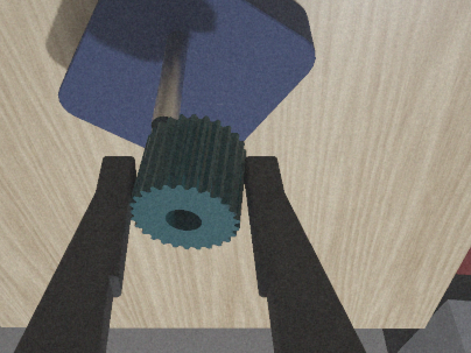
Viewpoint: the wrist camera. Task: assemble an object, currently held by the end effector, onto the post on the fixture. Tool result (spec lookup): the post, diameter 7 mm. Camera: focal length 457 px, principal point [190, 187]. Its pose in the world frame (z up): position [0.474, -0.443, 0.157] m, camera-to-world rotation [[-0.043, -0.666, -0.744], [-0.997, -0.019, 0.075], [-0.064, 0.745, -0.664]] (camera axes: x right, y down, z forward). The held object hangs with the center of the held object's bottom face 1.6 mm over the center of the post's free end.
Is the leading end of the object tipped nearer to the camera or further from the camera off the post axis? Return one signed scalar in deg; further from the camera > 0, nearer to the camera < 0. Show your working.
If it were straight, the object would be seen about 44° from end-on
It's seen about 48° from end-on
Its tail end leans 48 - 44 = 4° further from the camera, so its leading end points nearer to the camera
Answer: -4

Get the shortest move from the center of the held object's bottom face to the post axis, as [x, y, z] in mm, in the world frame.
[7.3, 8.2, 0.0]

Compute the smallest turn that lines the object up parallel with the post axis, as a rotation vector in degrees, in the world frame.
[5, 3, 0]

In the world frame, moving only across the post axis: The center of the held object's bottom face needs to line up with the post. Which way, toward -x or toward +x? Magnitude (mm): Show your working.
Move to the right ≈ -9.1 mm, along [-0.14, -0.99, 0.00]
Move further from the camera ≈ -6.1 mm, along [-0.99, 0.14, 0.00]
x: -9.1 × -0.14 + -6.1 × -0.99 = 7.3 mm
Answer: +x, 7.3 mm

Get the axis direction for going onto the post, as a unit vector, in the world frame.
[0.00, 0.00, -1.00]

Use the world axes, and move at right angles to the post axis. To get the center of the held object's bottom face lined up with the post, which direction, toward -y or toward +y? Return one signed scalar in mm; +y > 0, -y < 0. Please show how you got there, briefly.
Move to the right ≈ -9.1 mm, along [-0.14, -0.99, 0.00]
Move further from the camera ≈ -6.1 mm, along [-0.99, 0.14, 0.00]
y: -9.1 × -0.99 + -6.1 × 0.14 = 8.2 mm
Answer: 8.2

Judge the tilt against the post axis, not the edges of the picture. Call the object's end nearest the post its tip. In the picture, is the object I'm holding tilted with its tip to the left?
No

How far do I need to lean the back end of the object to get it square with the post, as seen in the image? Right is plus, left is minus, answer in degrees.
4°

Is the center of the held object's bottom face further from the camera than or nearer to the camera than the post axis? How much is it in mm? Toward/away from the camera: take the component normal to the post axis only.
further, 6.1 mm

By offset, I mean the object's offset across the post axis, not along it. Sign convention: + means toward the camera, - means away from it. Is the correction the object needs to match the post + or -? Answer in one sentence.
The correction is +.

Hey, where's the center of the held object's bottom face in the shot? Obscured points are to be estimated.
[196, 151]

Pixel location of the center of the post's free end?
[164, 126]

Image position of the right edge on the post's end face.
[177, 128]

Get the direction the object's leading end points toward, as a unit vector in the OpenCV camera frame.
[0.15, -0.78, 0.61]

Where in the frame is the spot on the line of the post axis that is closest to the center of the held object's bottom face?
[163, 130]

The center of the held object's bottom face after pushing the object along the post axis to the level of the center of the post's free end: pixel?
[196, 147]

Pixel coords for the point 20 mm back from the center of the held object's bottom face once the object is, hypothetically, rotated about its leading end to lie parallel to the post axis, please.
[191, 209]

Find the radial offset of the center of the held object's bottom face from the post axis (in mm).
11.0 mm

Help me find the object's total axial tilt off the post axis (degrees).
6°
